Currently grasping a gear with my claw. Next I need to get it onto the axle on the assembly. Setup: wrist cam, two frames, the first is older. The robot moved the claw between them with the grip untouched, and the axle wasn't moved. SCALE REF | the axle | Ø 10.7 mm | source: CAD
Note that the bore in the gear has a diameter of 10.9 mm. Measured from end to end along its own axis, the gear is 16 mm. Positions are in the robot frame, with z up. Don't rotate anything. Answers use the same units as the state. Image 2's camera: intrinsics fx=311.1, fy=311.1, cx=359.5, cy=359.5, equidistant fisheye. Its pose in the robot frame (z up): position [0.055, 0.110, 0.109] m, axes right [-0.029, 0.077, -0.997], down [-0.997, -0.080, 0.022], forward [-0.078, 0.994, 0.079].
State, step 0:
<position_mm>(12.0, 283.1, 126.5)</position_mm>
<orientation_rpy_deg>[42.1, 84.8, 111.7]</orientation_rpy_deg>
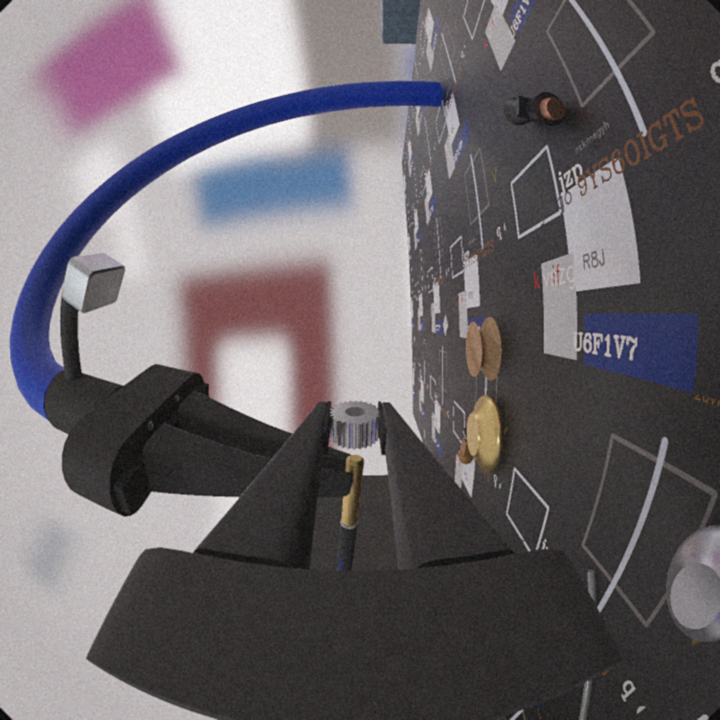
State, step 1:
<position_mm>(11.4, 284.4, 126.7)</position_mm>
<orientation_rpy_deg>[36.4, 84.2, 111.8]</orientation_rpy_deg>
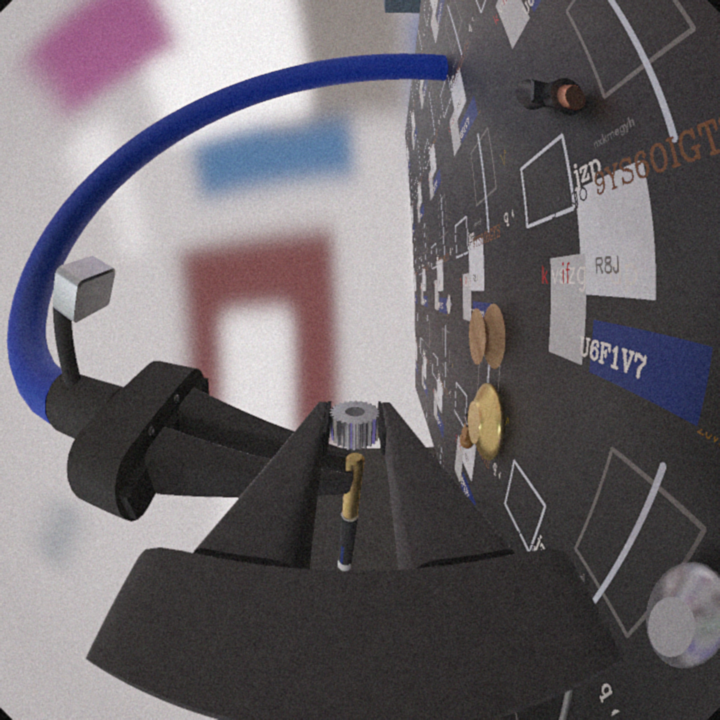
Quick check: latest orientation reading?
[36.4, 84.2, 111.8]
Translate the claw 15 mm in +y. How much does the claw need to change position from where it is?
(0.0, 15.0, 0.0)
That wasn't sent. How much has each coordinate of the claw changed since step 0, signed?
(-0.6, 1.3, 0.2)
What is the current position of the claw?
(11.4, 284.4, 126.7)
